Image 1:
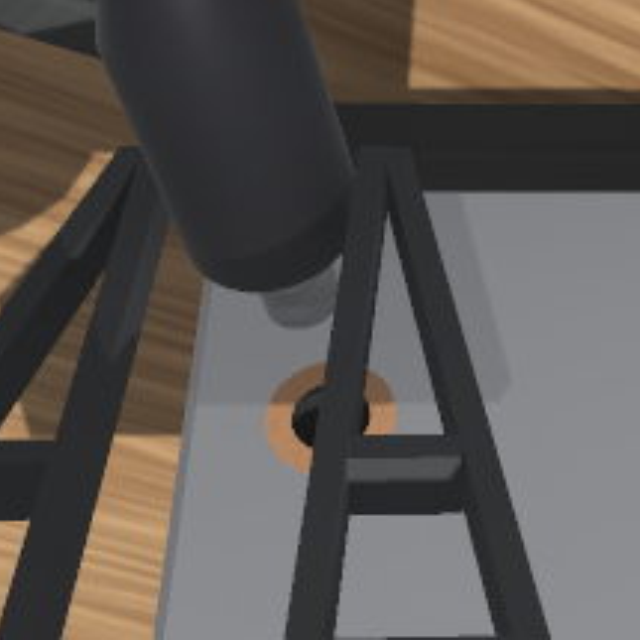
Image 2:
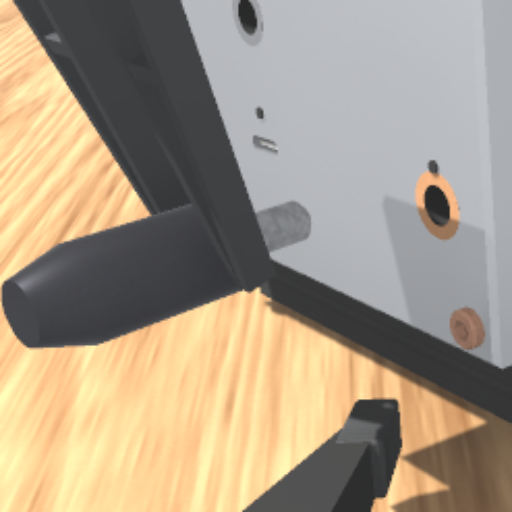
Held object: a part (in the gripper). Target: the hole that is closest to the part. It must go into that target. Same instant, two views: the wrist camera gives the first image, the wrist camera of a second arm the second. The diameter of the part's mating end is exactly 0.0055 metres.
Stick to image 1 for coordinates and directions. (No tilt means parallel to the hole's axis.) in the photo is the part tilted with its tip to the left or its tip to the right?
right
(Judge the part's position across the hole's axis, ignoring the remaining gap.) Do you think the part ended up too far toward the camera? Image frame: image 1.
Yes
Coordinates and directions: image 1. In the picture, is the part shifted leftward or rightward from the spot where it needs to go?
It's shifted leftward.
